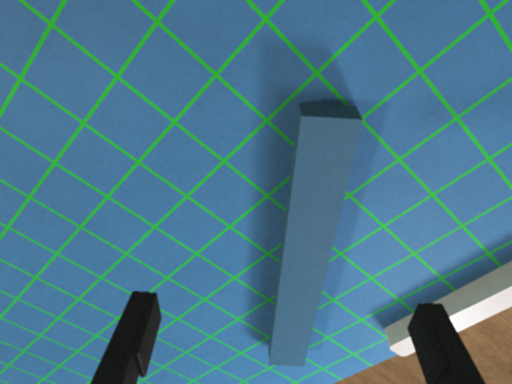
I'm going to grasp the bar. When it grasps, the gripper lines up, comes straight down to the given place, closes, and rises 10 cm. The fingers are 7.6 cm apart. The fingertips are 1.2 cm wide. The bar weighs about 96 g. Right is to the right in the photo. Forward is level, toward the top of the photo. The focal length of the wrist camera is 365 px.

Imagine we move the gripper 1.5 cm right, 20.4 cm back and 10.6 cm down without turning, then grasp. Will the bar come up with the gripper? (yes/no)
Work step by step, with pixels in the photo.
Open fingertips: (242, 351) and (330, 355)
Their height above the table: 0.4 cm
Way in: clear.
The fingers overlap it by 1.2 cm from their tips.
Width at the pads: 2.8 cm
Once gripped, the pads press on it head-on.
Weight: about 96 g
Center of mass: (302, 266), 11.0 cm horizontally from the middle of where it's gripped
The pads can hold that.
Answer: yes

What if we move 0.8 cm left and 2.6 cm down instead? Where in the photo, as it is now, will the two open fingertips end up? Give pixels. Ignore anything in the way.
(156, 243) and (367, 252)

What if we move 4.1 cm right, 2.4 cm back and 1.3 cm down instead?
(288, 319) and (495, 327)

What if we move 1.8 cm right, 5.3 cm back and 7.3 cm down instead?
(239, 255) and (378, 261)
